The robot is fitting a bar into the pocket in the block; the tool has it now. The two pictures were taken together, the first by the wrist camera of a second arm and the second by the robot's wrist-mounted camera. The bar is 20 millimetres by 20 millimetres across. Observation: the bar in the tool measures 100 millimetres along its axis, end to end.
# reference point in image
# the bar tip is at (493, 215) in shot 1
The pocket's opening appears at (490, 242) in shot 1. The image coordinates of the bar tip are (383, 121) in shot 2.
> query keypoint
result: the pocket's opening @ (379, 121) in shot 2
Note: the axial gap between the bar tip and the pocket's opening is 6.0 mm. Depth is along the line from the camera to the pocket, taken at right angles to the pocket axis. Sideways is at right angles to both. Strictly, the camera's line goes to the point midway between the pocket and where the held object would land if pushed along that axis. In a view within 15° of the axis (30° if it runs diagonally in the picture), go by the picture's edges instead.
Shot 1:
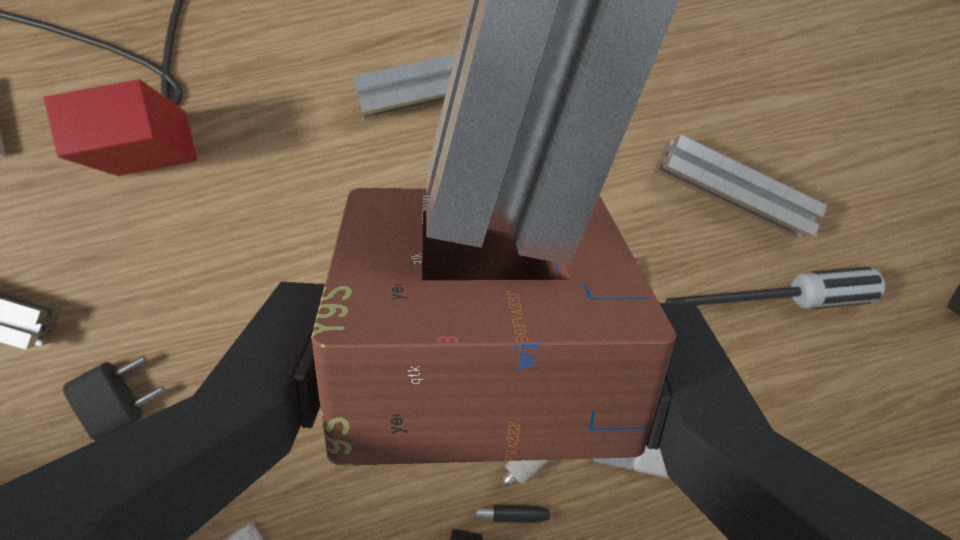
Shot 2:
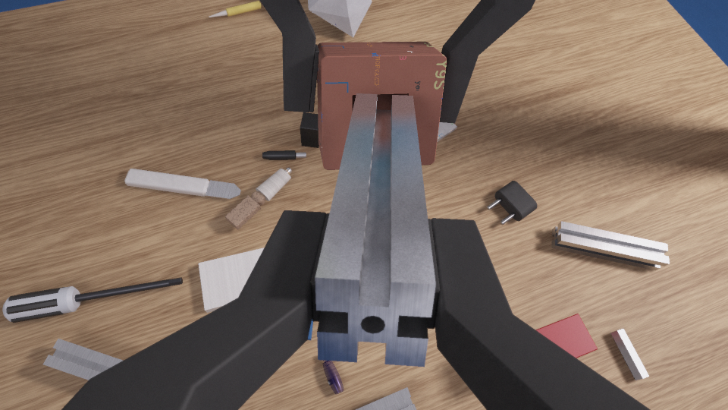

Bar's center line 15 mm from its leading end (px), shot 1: (523, 119)
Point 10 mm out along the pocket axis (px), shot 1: (494, 183)
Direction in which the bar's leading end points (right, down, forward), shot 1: [-0.26, 0.82, 0.51]
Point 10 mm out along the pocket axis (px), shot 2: (384, 131)
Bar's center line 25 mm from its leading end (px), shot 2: (381, 149)
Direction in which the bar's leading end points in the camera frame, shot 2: [0.06, -0.50, 0.86]
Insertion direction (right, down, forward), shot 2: [-0.16, -0.51, 0.84]
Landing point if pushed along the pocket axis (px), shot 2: (380, 115)
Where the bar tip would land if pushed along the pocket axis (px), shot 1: (491, 250)
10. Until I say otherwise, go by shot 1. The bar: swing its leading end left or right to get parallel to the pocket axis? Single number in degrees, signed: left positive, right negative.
-13
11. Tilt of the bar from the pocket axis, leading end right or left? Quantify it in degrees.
13° left
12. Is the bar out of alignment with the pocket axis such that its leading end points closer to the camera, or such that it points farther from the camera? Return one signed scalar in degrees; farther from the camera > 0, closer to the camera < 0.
-1
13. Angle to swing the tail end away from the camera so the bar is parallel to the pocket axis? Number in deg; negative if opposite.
-1
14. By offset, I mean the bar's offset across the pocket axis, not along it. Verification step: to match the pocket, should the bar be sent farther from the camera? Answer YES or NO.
YES
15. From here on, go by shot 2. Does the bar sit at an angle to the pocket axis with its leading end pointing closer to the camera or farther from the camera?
Farther
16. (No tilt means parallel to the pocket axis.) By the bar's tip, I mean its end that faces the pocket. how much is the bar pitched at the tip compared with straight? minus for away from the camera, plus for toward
-7°
